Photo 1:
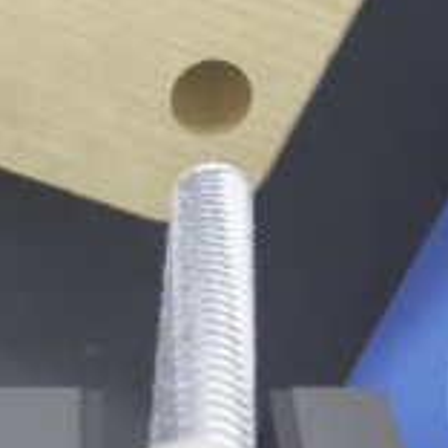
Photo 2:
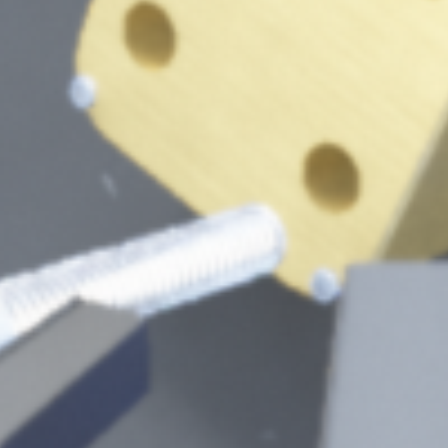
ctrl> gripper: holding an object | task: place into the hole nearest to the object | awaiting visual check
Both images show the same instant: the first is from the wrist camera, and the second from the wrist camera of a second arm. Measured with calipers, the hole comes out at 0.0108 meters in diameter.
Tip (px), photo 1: (212, 196)
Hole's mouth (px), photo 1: (211, 99)
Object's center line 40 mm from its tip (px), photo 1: (203, 407)
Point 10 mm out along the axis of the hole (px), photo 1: (214, 134)
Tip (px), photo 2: (260, 237)
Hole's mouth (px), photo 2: (331, 178)
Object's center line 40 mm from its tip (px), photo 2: (52, 306)
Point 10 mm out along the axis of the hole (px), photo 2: (290, 193)
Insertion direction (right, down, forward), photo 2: [0.54, -0.27, 0.80]
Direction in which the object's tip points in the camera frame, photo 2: [0.59, -0.25, 0.77]
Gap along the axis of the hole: 16.2 mm
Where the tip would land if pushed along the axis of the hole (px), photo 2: (328, 211)
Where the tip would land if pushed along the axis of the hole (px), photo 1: (207, 135)
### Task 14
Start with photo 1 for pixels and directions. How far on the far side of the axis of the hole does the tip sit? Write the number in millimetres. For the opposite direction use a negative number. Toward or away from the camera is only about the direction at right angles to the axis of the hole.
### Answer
+5.1
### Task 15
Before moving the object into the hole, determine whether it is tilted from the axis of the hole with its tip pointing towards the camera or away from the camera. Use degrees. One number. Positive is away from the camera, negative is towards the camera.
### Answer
+1
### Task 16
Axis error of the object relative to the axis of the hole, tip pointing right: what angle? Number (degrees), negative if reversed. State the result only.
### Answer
+3
